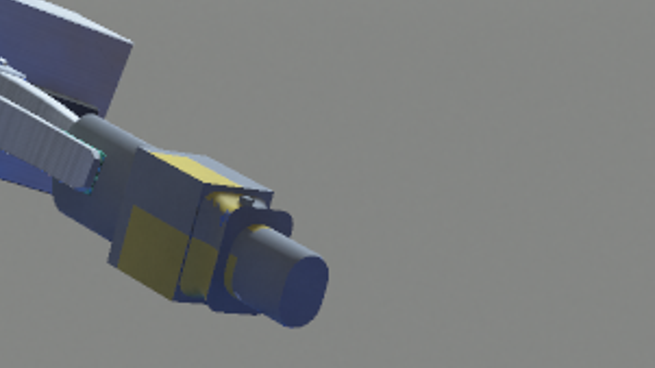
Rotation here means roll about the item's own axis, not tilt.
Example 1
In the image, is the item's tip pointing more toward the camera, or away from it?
Toward

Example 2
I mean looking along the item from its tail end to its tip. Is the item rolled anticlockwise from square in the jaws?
No

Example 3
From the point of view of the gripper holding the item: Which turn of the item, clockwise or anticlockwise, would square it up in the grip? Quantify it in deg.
Anticlockwise, 8°
